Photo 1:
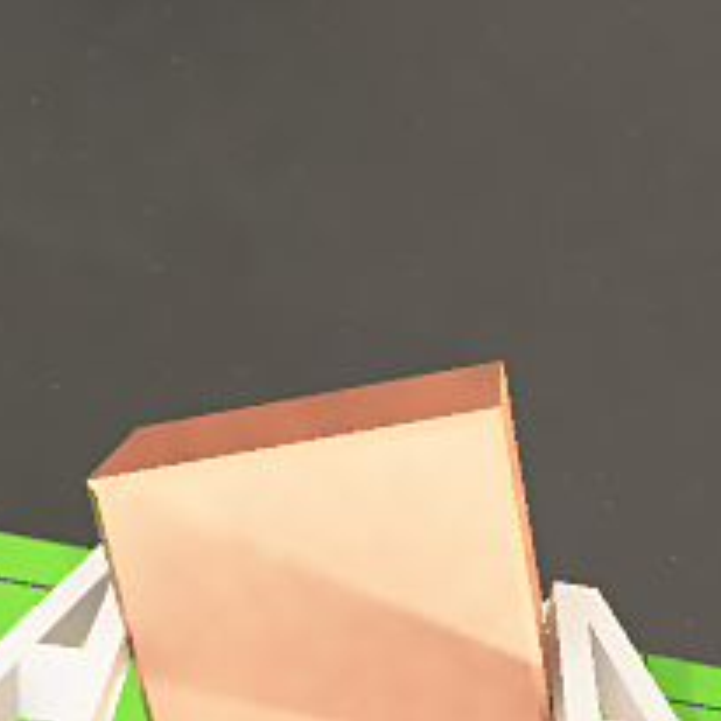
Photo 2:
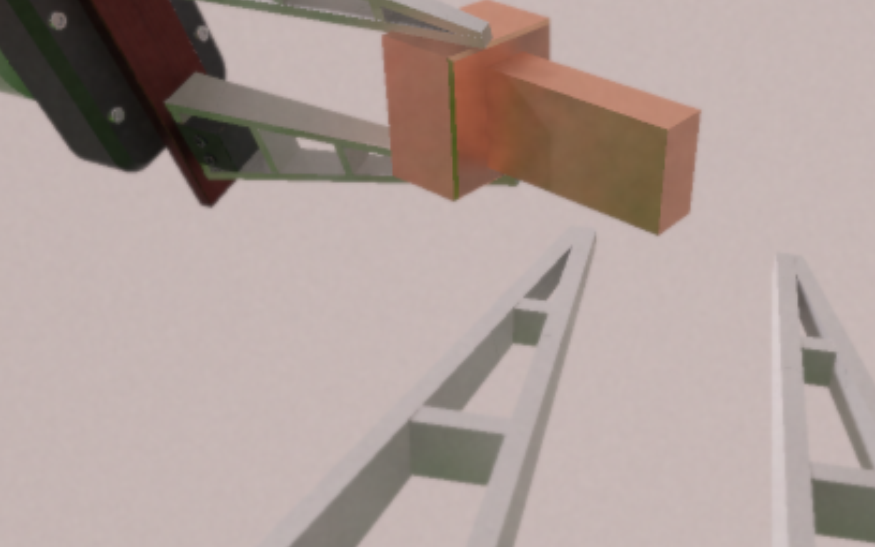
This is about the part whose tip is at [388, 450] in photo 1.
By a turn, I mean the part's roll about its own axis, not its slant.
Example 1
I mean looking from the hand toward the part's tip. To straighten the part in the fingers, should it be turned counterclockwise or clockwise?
Clockwise
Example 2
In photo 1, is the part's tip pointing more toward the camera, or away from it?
Away
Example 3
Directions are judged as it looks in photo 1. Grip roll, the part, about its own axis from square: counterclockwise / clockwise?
Counterclockwise
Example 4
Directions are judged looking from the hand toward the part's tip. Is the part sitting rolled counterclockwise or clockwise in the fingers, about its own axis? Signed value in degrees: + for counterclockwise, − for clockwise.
+18.3
